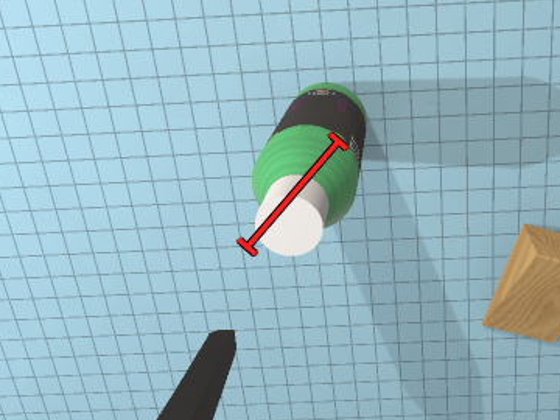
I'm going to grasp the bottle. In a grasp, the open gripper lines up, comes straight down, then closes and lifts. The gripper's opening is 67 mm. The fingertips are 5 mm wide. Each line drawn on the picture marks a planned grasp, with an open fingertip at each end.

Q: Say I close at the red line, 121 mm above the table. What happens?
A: It's held firmly, and lifts cleanly.
